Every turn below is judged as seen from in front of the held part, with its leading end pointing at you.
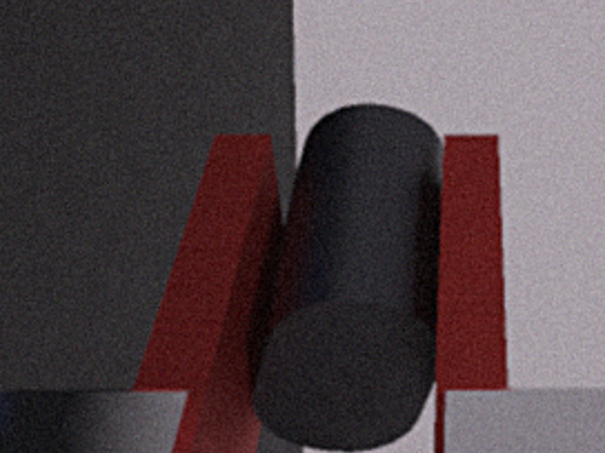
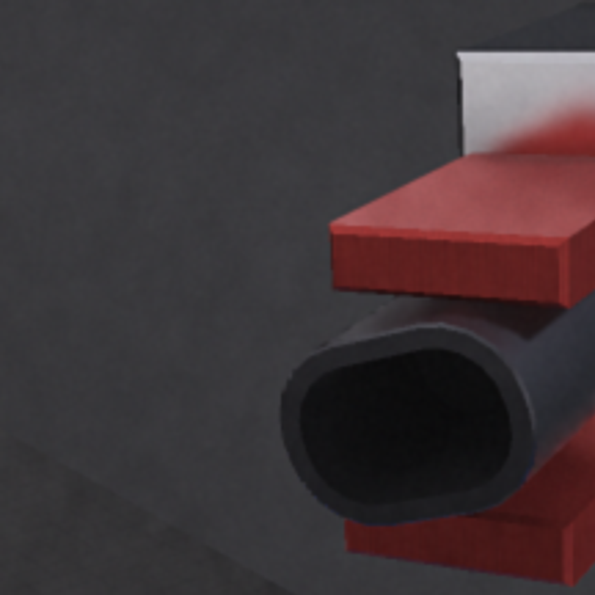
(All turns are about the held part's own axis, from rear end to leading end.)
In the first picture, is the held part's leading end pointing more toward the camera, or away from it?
away

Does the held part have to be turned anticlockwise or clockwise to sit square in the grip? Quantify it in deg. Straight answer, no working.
17° clockwise

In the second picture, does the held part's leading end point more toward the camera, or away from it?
toward

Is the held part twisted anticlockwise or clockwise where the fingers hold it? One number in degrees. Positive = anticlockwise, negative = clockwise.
17
